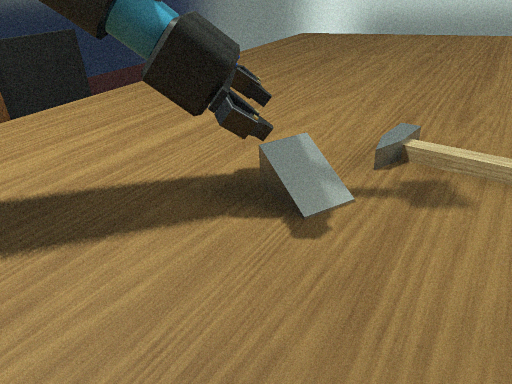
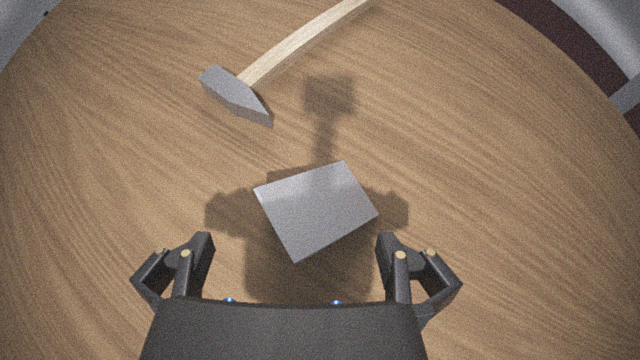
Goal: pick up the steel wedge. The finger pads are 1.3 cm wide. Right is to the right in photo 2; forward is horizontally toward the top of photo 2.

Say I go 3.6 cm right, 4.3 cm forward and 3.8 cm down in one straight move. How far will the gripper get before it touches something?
About 4.3 cm
